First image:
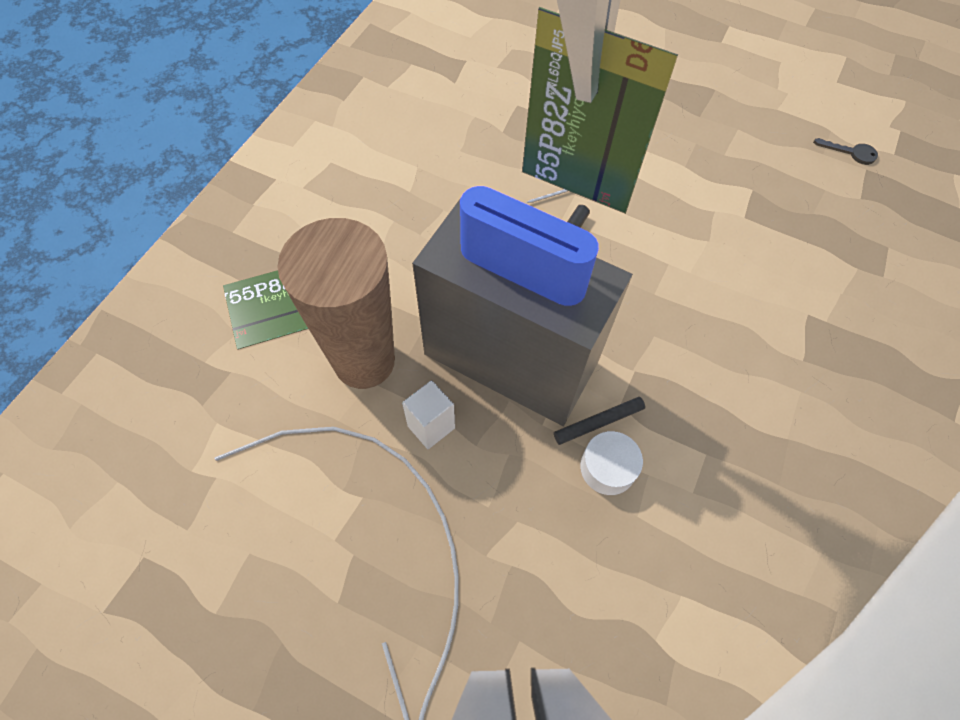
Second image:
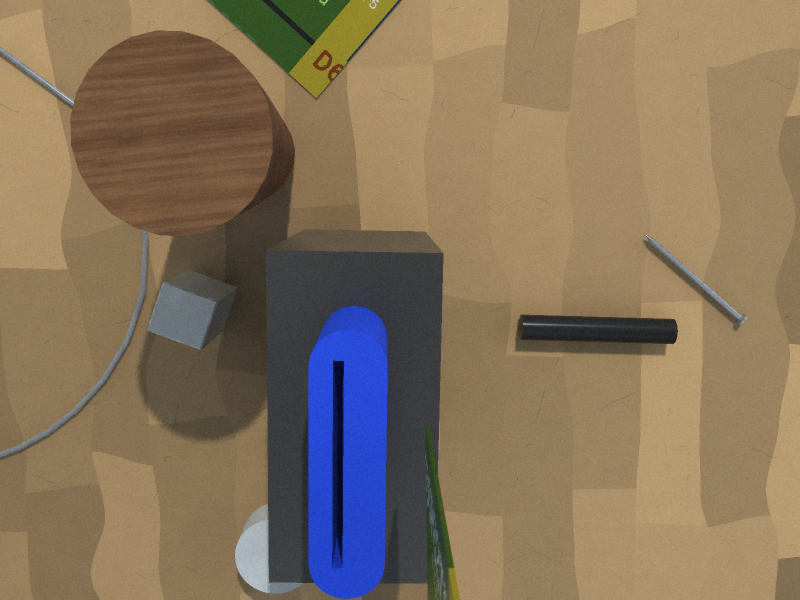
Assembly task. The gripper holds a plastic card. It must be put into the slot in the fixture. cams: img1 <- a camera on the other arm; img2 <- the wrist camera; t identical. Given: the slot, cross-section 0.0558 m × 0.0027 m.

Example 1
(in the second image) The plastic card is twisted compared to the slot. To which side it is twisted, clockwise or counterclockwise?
Counterclockwise
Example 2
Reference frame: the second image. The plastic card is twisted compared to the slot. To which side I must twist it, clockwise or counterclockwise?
Clockwise
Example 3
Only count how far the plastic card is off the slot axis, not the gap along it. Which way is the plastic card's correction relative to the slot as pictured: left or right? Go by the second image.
Left
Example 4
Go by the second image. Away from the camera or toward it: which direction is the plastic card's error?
Away from the camera.
